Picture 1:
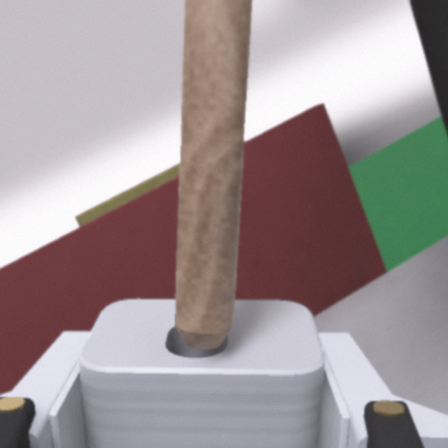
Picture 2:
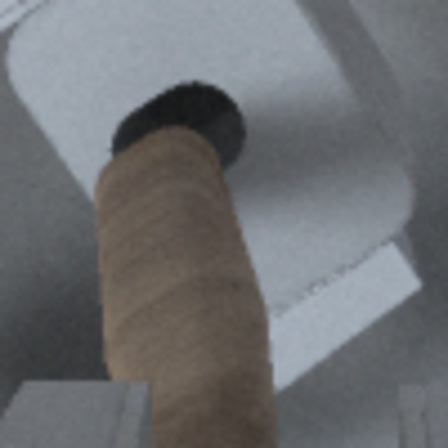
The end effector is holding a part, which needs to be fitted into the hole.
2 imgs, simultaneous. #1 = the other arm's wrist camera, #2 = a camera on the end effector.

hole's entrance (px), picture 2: (178, 142)
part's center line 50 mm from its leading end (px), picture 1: (216, 57)

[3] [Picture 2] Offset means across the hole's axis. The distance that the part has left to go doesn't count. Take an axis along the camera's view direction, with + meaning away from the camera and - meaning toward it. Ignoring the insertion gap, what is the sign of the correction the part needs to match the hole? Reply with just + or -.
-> -

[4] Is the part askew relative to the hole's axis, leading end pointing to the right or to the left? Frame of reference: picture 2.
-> left

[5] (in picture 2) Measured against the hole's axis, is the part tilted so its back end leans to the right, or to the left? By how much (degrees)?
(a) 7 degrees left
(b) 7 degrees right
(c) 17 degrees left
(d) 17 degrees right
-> b

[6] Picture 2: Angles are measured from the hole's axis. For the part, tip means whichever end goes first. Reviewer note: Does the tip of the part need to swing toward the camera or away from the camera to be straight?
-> The tip needs to swing 4° toward the camera.

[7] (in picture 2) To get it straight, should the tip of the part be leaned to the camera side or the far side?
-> Lean it 4° to the camera side.
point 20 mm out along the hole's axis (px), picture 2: (164, 188)
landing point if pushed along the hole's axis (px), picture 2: (156, 171)
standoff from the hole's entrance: 1 mm
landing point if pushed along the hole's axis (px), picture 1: (203, 347)
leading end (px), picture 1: (203, 341)

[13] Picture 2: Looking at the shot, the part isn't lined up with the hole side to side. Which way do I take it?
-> Right
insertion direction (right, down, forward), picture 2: [0.03, -0.35, 0.94]
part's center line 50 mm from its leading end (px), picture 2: (179, 297)
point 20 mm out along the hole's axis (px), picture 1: (195, 240)
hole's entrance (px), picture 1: (197, 338)
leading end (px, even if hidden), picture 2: (155, 174)

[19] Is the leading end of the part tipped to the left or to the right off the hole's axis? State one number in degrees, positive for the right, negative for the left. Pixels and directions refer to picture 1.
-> -3

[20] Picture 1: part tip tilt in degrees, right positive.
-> -3
